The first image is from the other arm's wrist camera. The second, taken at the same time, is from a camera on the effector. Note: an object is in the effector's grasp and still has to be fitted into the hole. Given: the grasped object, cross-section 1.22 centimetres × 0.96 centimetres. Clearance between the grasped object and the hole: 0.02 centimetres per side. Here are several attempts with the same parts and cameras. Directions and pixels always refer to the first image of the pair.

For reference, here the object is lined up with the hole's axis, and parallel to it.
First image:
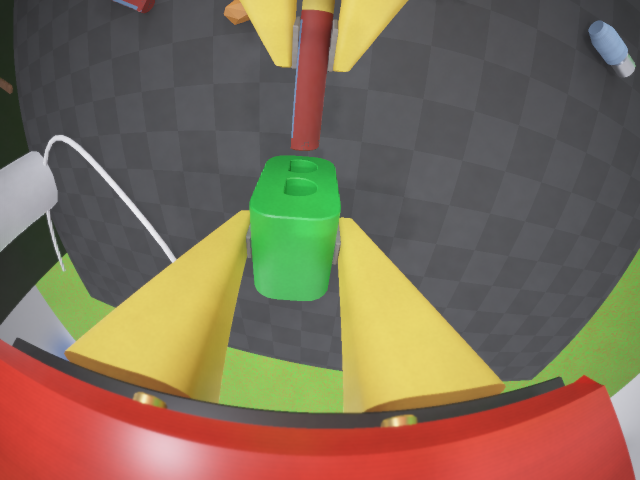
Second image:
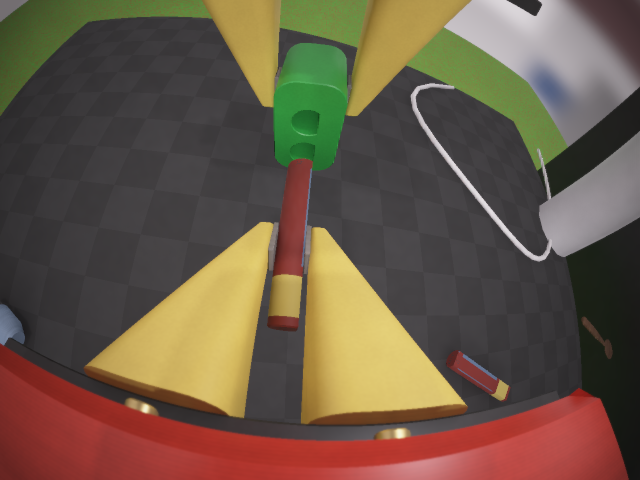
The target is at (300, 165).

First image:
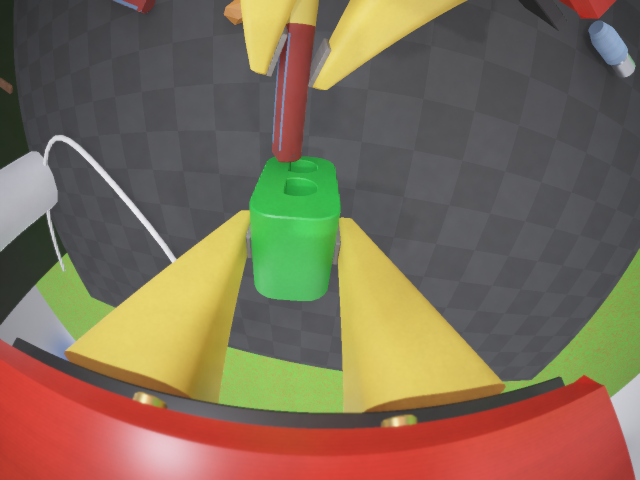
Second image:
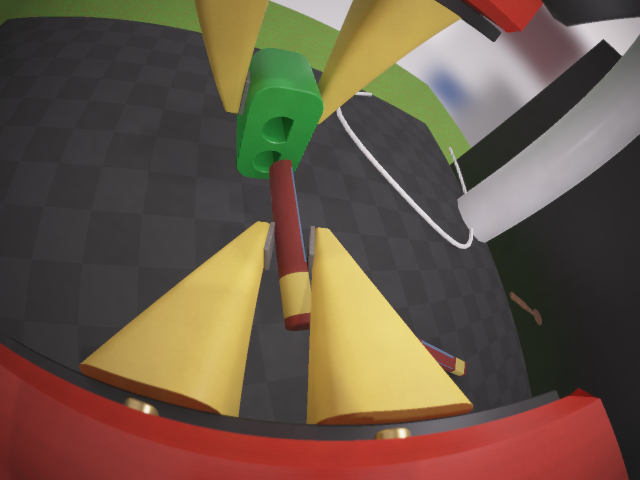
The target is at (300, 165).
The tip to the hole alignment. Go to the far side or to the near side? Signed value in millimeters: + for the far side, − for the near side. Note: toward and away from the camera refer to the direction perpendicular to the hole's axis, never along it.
-0.5
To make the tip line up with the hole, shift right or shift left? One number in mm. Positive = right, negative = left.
6.0
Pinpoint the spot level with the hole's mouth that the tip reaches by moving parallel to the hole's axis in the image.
(283, 164)
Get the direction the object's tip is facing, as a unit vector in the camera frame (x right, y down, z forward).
[-0.12, 0.79, 0.60]
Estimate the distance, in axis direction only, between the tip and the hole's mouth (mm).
3.1 mm

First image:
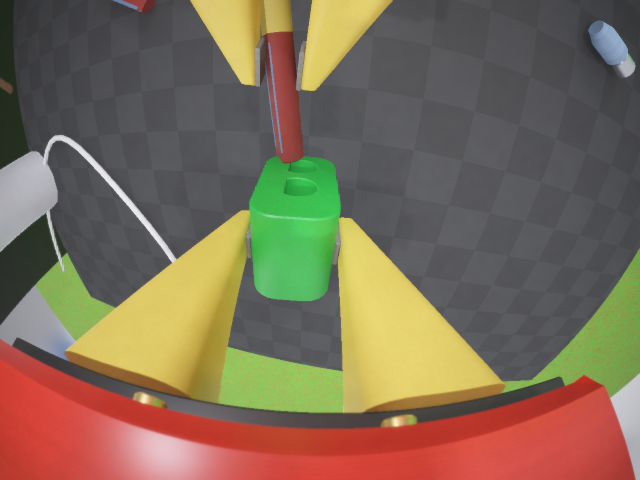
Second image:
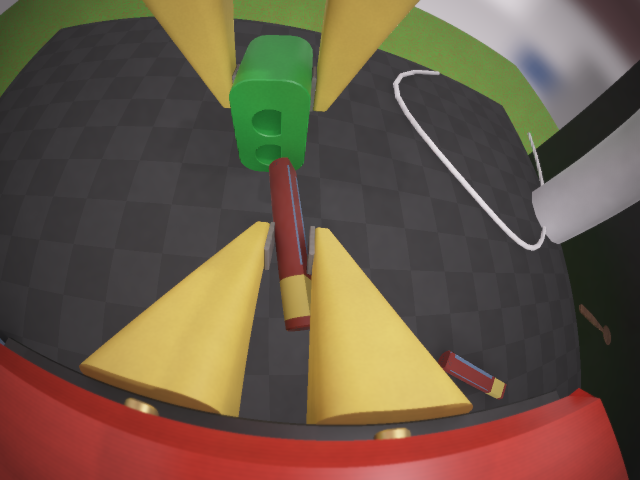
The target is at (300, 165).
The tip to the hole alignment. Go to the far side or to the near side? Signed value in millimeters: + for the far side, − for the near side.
-5.7
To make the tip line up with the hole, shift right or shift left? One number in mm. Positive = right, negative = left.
4.6
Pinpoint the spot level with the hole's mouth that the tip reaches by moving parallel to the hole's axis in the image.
(288, 159)
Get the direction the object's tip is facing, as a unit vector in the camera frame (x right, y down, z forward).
[0.06, 0.79, 0.61]
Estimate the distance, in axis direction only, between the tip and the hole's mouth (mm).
0.8 mm
